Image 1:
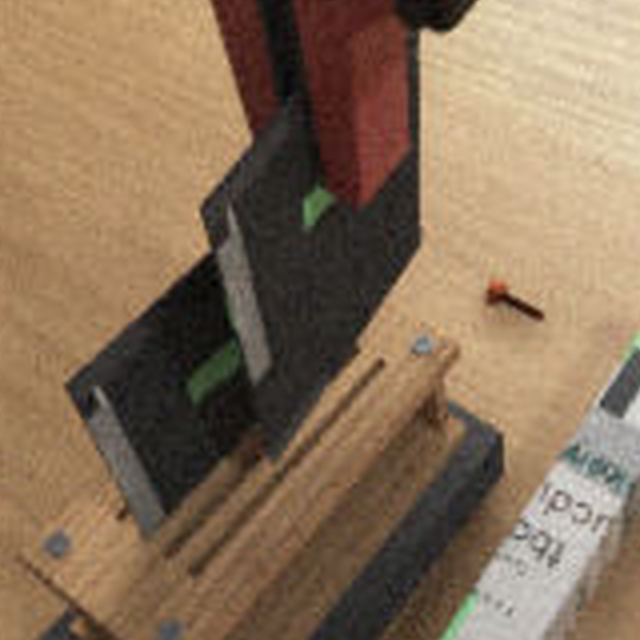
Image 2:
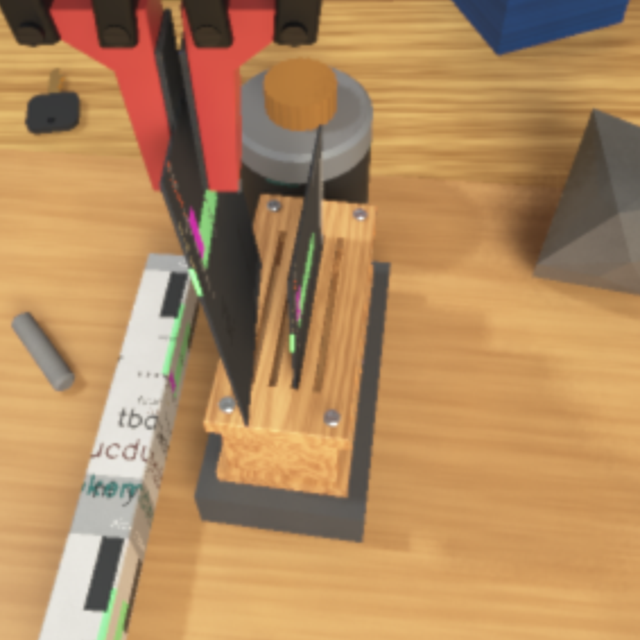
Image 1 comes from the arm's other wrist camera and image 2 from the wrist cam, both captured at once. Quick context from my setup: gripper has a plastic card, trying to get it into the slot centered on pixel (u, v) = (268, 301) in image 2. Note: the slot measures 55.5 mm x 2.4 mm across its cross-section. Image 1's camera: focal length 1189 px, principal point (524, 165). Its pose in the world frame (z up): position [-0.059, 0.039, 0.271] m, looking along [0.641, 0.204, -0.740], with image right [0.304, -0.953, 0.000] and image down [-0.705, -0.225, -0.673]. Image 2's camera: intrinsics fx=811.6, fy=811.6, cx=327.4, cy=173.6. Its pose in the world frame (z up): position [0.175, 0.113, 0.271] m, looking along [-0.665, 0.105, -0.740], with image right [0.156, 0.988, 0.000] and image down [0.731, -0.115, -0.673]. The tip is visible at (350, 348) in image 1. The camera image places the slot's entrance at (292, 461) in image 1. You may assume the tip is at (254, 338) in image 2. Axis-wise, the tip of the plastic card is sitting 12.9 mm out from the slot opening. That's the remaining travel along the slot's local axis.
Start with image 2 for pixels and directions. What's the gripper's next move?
Tilt the plastic card's tail end 6 degrees to the right and 5 degrees nearer to the camera, pivoting on its tip. Twist it 8 degrees clockwise, as seen from its tail end. Shift the plastic card 0.0051 m to the right and 0.0199 m further from the camera. Then push it straight in.
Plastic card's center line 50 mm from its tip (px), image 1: (334, 208)
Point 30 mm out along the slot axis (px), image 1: (268, 377)
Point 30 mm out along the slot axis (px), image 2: (262, 242)
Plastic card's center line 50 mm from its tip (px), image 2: (217, 214)
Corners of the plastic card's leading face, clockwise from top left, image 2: (259, 267), (262, 267), (249, 422), (245, 422)
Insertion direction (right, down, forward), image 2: [0.00, 0.67, 0.74]
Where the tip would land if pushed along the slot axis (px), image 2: (257, 361)
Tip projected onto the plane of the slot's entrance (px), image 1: (357, 383)
